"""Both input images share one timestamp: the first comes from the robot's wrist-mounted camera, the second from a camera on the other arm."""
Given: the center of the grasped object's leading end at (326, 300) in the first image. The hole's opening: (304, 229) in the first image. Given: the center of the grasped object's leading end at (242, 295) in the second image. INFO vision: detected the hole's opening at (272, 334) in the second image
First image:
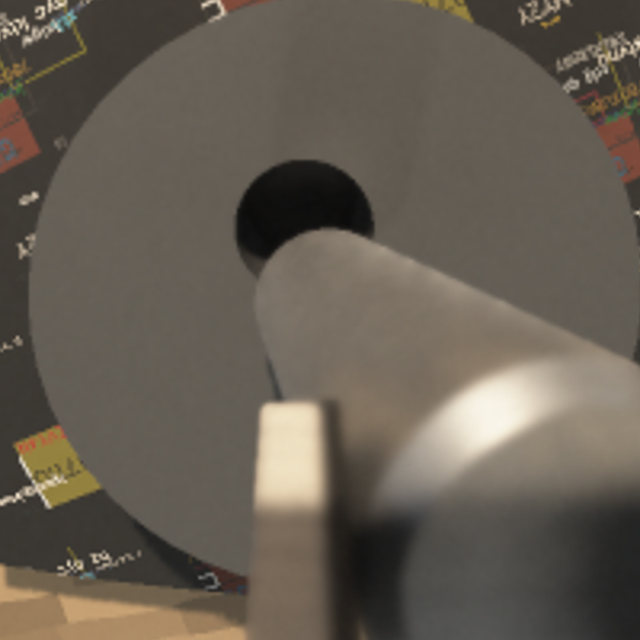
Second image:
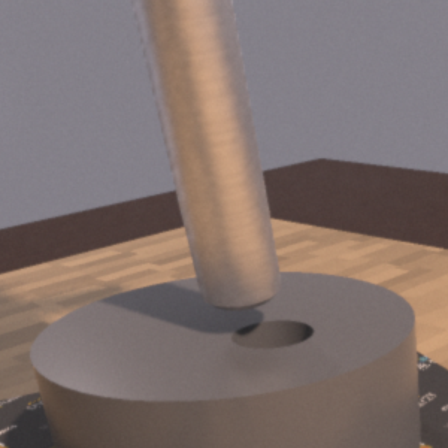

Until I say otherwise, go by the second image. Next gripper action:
Tilt the grasped object's back end 3° right and 7° to the far side, pivoting on its leading end. Shift the grasped object 6.4 mm right and 7.1 mm to the near side. Then push it straight in.
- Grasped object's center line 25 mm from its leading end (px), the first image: (356, 333)
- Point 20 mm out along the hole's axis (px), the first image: (306, 255)
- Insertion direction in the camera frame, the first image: [0.02, -0.19, 0.98]
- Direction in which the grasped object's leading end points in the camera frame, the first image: [-0.08, -0.09, 0.99]
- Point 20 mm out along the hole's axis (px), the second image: (263, 258)
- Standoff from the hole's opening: 8.8 mm
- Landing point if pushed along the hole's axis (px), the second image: (247, 327)
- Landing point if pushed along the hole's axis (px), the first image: (324, 285)
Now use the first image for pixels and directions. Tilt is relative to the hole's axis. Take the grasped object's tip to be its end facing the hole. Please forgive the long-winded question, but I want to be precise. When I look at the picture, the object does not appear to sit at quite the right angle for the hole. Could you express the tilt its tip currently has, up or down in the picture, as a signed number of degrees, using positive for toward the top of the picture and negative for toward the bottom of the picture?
-6°
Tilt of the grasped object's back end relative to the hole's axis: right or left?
Right
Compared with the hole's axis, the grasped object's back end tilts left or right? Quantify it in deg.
Right, 6°
